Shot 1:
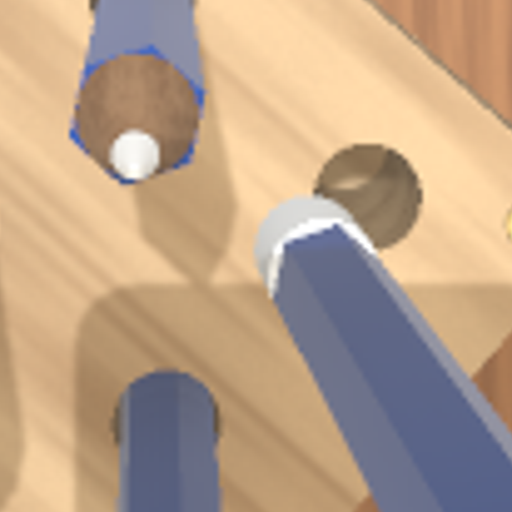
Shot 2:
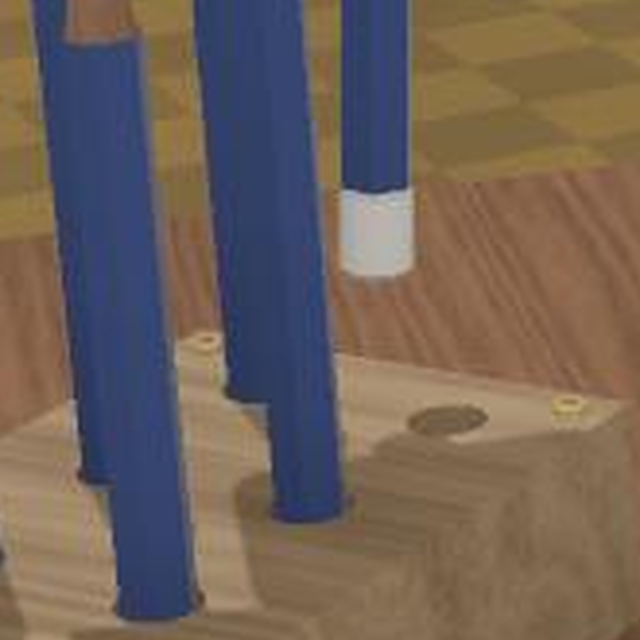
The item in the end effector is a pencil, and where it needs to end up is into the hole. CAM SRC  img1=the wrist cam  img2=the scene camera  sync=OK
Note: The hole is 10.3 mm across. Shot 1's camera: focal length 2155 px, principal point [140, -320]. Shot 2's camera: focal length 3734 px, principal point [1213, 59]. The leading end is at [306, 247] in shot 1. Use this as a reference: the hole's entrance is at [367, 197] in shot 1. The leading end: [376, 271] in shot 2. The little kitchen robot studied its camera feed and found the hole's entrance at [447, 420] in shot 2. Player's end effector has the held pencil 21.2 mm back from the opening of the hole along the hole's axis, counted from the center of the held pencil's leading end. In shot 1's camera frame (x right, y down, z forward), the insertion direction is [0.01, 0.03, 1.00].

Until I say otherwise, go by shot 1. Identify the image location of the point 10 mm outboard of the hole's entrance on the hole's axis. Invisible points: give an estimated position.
[378, 220]

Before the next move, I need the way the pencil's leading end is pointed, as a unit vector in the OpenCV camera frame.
[-0.07, 0.03, 1.00]

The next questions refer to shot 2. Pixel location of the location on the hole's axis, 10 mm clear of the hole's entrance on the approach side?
[441, 347]

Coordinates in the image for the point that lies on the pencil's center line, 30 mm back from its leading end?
[376, 41]

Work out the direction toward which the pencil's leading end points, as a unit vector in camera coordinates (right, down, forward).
[-0.06, 0.96, 0.28]

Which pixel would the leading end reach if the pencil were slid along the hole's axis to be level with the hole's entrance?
[388, 427]

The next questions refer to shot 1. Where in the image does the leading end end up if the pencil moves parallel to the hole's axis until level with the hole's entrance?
[290, 196]

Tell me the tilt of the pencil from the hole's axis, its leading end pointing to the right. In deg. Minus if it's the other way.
-4

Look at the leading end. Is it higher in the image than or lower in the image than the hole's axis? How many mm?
0 mm

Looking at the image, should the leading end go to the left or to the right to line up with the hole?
right

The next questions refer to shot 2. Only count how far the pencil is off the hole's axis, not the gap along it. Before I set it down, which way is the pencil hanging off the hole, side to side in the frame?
Left

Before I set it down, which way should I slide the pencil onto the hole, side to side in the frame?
Right
